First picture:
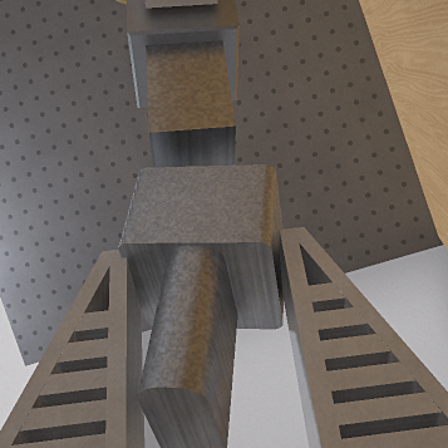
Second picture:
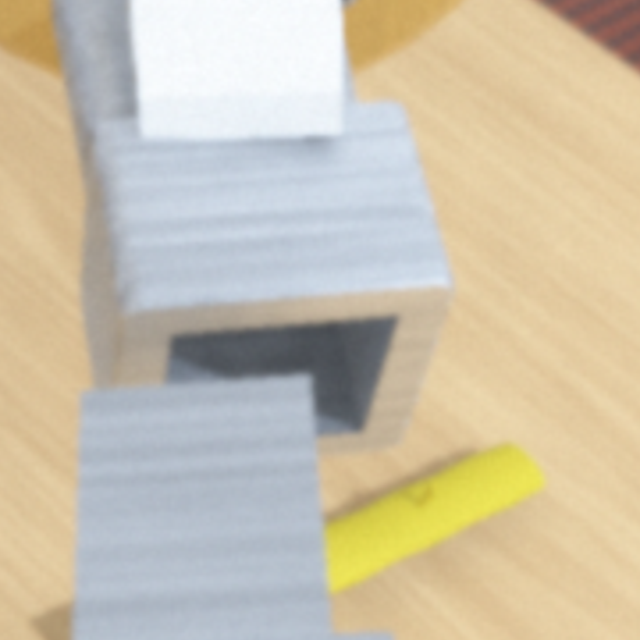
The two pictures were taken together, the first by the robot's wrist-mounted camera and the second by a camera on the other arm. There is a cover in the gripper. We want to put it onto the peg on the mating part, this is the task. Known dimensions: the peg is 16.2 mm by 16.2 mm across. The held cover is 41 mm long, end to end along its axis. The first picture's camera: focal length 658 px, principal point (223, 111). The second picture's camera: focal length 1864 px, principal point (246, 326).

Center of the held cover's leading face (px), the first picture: (215, 211)
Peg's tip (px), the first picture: (193, 156)
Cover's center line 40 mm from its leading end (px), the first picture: (185, 420)
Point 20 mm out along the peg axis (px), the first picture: (202, 246)
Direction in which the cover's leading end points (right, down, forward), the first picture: [0.10, -0.66, 0.75]
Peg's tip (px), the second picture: (203, 457)
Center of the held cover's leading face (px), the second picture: (273, 386)
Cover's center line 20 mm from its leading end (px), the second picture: (230, 184)
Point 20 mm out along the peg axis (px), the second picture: (198, 267)
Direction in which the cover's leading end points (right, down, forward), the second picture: [0.17, 0.83, -0.53]
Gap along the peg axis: 9.5 mm
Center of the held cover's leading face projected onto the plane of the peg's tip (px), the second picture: (279, 480)
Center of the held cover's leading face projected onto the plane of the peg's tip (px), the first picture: (210, 171)
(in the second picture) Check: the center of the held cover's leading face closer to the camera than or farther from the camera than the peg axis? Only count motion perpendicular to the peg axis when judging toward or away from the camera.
Farther
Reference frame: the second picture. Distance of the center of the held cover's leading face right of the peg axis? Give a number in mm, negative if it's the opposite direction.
5.5
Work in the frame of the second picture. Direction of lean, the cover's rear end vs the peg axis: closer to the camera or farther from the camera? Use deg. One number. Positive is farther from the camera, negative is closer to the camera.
-12
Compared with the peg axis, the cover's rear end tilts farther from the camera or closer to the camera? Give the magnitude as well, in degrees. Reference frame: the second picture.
Closer, 12°
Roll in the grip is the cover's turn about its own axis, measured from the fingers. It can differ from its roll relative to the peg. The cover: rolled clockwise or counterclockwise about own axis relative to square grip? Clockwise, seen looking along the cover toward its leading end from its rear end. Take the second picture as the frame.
Counterclockwise
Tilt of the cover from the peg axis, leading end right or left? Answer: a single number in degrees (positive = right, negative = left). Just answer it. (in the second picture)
7
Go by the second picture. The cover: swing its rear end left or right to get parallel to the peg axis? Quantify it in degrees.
Right, 7°
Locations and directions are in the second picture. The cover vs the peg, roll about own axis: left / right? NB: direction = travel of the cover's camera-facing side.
Right
